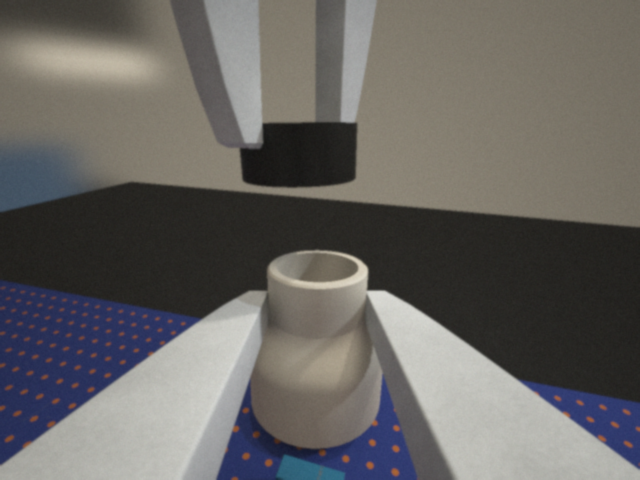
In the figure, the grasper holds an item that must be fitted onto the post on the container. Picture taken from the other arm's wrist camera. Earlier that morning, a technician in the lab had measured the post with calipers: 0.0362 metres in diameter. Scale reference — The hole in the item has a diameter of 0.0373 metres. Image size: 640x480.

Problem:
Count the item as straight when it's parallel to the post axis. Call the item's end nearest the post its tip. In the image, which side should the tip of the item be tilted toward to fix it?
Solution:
Left

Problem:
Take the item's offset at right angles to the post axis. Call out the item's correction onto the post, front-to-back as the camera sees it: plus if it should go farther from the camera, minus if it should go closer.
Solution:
-8 mm

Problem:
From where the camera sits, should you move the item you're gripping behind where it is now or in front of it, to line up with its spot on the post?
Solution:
In front

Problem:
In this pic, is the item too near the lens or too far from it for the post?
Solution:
Too far

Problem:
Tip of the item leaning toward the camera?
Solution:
No

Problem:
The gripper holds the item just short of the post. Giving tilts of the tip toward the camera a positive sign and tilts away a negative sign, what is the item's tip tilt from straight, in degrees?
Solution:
-3°

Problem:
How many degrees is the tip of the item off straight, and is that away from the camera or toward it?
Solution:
3°, away from the camera

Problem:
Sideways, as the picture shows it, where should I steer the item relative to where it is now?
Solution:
Further right
